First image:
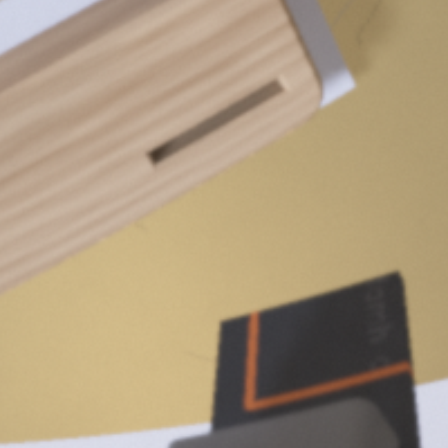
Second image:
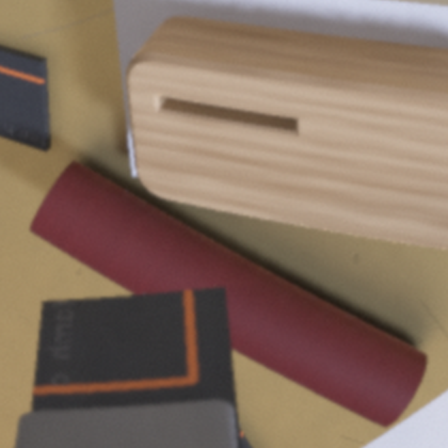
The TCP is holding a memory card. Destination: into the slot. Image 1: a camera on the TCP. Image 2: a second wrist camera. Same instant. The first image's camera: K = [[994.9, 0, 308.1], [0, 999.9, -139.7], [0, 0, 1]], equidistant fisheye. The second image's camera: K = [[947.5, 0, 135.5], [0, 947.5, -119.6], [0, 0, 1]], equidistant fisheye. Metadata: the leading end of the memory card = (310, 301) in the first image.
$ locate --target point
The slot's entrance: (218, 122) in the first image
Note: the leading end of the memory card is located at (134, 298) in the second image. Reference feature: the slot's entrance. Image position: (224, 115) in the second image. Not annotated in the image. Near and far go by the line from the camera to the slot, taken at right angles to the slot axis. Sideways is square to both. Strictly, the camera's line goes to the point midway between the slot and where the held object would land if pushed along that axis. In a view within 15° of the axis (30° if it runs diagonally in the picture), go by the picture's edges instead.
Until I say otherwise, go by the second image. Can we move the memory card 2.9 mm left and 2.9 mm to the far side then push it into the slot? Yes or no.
No. Tilt the memory card's tail end 22° left and 11° to the far side, pivoting on its leading end. Then make that move, and slide it straight in.
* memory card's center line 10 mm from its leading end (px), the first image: (310, 361)
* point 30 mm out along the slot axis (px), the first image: (287, 217)
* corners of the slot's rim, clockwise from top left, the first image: (149, 153), (280, 78), (286, 90), (156, 166)
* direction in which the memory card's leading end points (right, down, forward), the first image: [0.00, -0.37, 0.93]
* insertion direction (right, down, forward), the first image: [-0.39, -0.21, 0.90]
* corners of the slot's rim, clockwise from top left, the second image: (157, 97), (295, 120), (295, 133), (158, 110)
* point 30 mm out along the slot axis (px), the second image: (153, 228)
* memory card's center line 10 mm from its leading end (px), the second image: (133, 356)
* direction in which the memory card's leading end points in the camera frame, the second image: [0.00, -0.37, 0.93]
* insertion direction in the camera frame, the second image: [0.41, -0.35, 0.84]
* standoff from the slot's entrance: 45.2 mm
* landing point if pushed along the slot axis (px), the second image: (246, 112)
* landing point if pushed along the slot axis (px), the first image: (201, 140)
